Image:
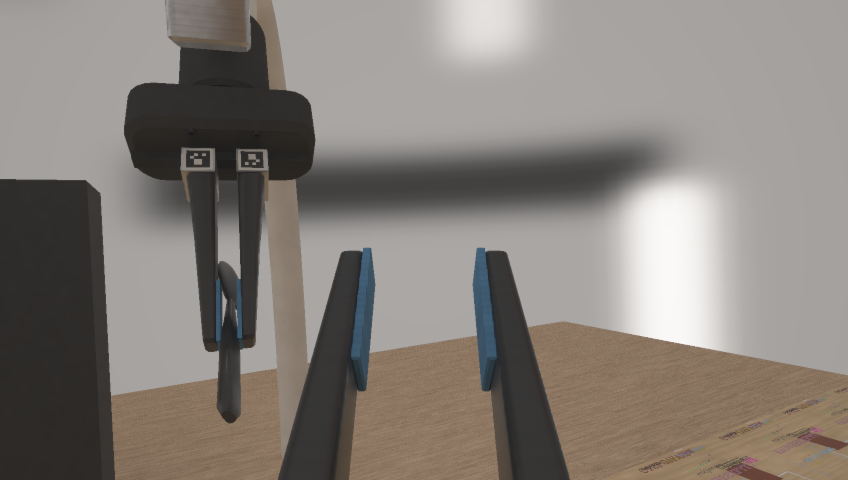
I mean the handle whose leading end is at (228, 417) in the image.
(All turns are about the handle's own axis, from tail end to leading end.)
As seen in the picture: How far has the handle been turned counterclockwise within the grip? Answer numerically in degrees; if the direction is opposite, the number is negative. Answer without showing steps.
27

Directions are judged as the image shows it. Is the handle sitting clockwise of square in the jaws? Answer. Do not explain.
no

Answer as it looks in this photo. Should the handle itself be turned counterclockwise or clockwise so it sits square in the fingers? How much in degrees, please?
clockwise, 27°

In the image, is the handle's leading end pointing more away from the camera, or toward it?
toward

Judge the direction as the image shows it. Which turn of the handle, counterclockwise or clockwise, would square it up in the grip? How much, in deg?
clockwise, 27°
